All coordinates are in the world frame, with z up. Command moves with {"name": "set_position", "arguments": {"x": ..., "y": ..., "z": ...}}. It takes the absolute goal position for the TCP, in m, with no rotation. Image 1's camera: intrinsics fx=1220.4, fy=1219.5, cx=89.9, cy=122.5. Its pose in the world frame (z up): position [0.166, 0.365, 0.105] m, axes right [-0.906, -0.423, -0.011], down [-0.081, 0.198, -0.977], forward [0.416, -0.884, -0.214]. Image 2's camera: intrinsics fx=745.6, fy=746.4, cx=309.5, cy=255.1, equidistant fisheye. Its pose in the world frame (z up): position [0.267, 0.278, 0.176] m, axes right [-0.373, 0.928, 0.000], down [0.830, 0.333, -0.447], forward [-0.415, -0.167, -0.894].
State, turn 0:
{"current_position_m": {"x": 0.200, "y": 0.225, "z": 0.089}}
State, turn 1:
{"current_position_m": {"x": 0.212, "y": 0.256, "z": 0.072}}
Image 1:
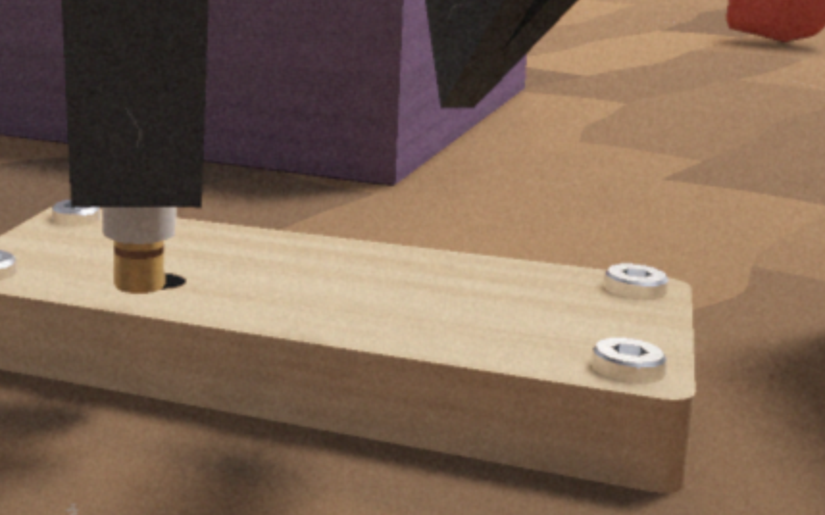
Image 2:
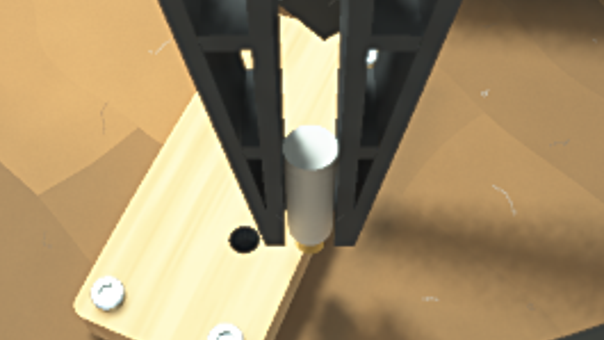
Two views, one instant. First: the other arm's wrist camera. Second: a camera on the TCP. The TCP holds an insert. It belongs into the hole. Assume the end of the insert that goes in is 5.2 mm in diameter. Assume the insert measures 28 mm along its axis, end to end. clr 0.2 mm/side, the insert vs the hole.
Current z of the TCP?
0.072 m

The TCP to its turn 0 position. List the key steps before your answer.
Now at {"x": 0.212, "y": 0.256, "z": 0.072}
Move by {"x": -0.012, "y": -0.031, "z": 0.017}
x: 0.212 - 0.012 = 0.200
y: 0.256 - 0.031 = 0.225
z: 0.072 + 0.017 = 0.089
So: {"name": "set_position", "arguments": {"x": 0.200, "y": 0.225, "z": 0.089}}

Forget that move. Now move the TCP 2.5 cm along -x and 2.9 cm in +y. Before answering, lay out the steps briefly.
Now at {"x": 0.212, "y": 0.256, "z": 0.072}
Move by {"x": -0.025, "y": 0.029, "z": 0.000}
x: 0.212 - 0.025 = 0.187
y: 0.256 + 0.029 = 0.285
z: 0.072 + 0.000 = 0.072
So: {"name": "set_position", "arguments": {"x": 0.187, "y": 0.285, "z": 0.072}}
